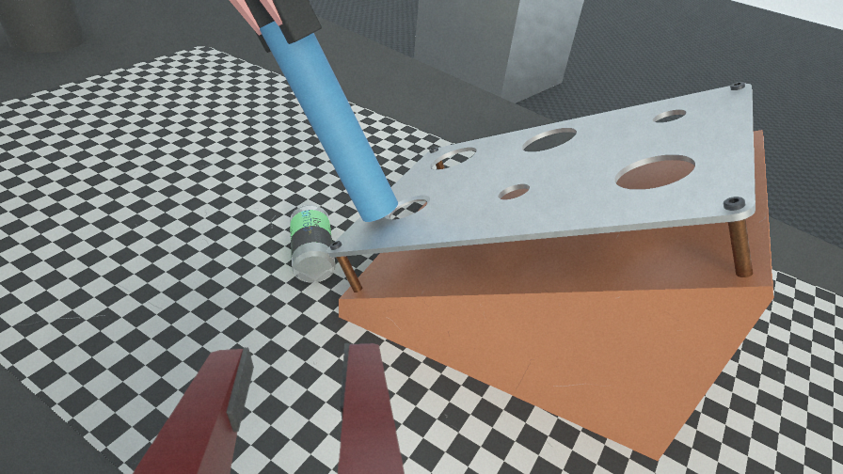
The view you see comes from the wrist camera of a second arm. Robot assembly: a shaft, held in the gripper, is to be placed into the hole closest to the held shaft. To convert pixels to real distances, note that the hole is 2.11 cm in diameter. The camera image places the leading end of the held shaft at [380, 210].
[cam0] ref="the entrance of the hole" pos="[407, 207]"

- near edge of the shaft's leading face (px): [382, 217]
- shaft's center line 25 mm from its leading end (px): [358, 168]
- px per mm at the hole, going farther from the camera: 0.7
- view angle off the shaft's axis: 69°
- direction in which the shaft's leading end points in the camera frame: [0.40, 0.81, 0.43]
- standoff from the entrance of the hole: 4.0 mm
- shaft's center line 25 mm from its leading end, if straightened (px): [360, 166]
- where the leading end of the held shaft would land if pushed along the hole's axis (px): [383, 217]
